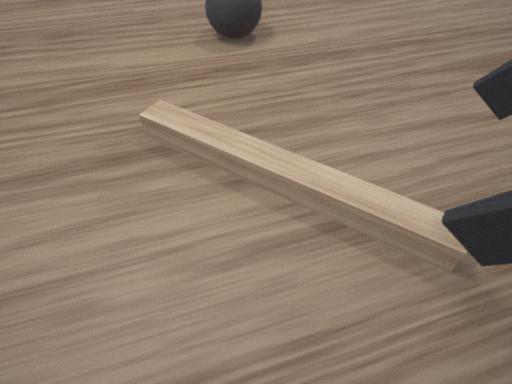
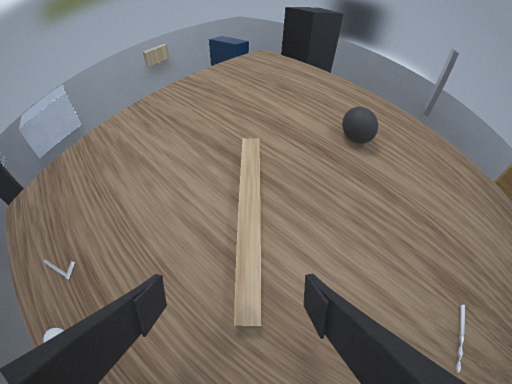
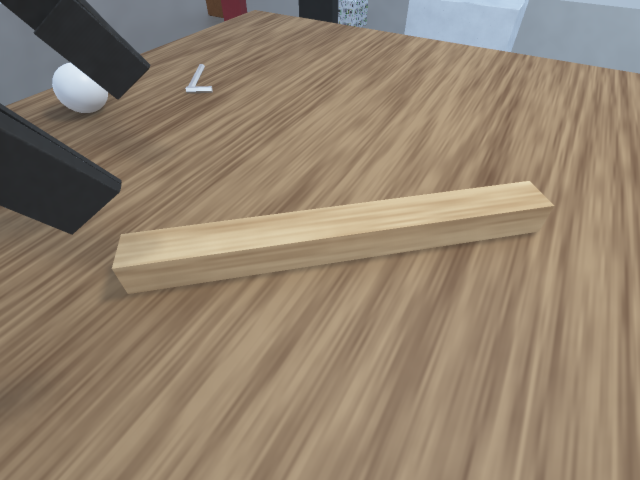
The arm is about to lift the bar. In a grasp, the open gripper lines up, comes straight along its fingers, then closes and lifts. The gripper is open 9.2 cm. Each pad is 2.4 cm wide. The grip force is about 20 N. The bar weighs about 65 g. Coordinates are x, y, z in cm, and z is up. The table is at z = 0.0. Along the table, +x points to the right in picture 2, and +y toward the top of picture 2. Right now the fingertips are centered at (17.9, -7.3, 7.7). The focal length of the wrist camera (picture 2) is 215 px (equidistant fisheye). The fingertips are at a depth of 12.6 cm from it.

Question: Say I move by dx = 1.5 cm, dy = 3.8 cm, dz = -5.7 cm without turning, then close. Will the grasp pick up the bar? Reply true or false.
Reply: true

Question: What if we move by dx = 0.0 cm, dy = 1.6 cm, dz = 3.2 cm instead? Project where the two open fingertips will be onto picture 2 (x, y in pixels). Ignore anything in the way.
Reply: (149, 252) and (315, 251)

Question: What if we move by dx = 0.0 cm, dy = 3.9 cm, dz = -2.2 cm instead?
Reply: (181, 249) and (294, 247)

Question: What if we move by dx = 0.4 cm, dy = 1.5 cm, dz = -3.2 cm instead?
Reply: (185, 280) and (299, 278)

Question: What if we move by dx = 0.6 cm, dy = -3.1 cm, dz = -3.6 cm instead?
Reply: (185, 335) and (303, 333)
